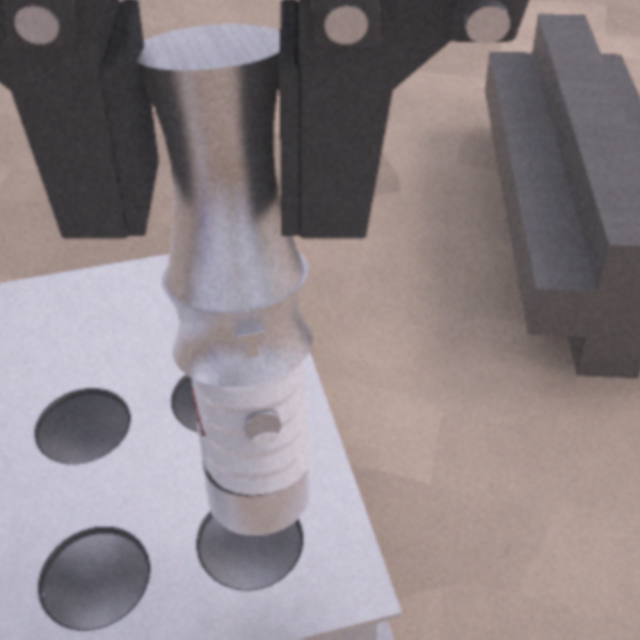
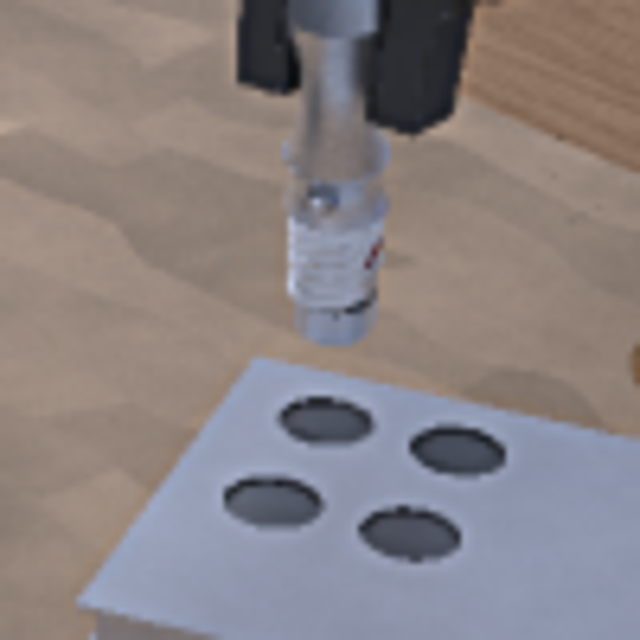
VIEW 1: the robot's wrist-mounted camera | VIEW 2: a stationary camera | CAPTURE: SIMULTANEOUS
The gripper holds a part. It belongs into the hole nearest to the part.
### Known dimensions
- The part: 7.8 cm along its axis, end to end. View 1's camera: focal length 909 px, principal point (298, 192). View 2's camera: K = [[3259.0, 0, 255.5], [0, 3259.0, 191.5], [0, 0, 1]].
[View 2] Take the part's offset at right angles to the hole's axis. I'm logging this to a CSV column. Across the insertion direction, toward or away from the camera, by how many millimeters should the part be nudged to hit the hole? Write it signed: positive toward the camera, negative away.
6.0

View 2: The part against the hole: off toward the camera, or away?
away

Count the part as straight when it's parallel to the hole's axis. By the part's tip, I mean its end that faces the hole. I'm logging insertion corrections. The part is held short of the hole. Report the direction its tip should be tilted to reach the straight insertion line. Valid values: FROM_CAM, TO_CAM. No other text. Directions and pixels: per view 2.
TO_CAM

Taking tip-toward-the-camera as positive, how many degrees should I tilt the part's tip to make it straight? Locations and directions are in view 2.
11 degrees

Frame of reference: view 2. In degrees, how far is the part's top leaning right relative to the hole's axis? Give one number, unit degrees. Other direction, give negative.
-3

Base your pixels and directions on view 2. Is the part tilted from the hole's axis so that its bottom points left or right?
Right
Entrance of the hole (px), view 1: (249, 539)
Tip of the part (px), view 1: (259, 497)
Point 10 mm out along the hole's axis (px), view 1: (247, 507)
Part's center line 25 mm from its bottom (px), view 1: (246, 376)
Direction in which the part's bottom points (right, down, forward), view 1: [0.06, 0.90, 0.43]
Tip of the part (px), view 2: (335, 321)
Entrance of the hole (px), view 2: (326, 421)
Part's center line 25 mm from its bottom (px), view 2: (336, 226)
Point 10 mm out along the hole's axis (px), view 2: (329, 380)
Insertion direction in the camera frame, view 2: [-0.06, 0.90, 0.44]
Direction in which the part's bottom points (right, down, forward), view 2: [0.01, 0.80, 0.60]
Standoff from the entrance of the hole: 20.7 mm
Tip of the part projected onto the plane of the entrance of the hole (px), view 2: (328, 407)
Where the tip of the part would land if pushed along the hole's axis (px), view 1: (264, 565)

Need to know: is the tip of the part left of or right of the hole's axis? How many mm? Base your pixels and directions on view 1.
2.3 mm right
